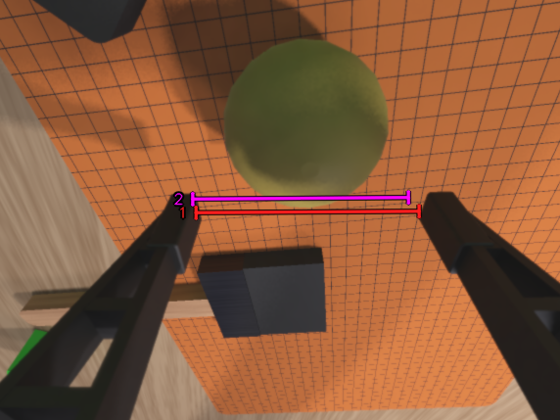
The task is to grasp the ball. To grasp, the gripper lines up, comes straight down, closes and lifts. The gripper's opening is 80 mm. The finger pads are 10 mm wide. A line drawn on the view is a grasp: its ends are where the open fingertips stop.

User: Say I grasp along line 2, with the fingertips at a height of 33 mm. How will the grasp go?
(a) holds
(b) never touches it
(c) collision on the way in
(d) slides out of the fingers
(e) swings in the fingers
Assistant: d
